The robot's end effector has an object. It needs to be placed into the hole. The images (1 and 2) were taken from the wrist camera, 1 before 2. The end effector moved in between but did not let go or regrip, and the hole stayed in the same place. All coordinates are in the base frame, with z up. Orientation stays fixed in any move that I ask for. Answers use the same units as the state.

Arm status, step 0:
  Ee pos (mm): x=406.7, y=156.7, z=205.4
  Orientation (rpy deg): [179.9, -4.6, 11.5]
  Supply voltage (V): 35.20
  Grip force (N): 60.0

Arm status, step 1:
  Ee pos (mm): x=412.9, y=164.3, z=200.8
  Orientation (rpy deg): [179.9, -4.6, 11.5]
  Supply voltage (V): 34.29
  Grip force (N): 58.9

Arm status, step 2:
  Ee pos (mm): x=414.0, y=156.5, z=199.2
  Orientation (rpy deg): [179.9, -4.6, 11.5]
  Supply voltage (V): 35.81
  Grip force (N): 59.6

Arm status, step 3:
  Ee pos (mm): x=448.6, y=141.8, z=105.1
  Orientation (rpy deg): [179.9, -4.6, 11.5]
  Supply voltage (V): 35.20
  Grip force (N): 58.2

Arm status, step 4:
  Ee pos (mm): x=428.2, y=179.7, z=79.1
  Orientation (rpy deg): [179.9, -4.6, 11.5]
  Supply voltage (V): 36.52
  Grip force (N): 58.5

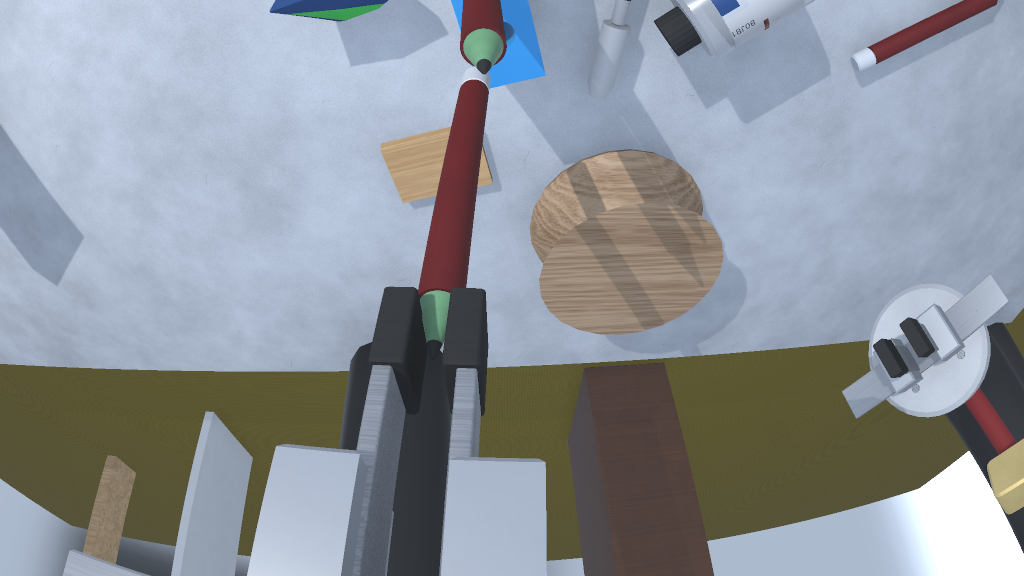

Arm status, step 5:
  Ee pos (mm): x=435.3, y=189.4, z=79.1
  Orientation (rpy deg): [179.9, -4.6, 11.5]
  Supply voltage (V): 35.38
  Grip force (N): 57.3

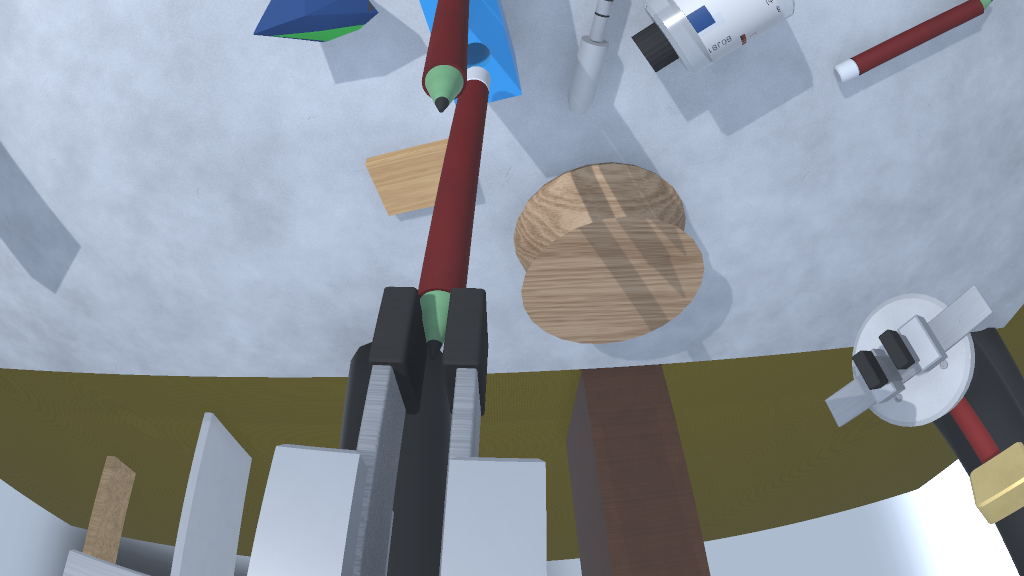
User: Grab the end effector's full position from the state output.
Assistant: x=435.3, y=189.4, z=79.1
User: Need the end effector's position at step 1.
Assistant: x=412.9, y=164.3, z=200.8
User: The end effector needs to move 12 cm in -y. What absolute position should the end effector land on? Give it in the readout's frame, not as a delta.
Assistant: x=435.3, y=69.4, z=79.1
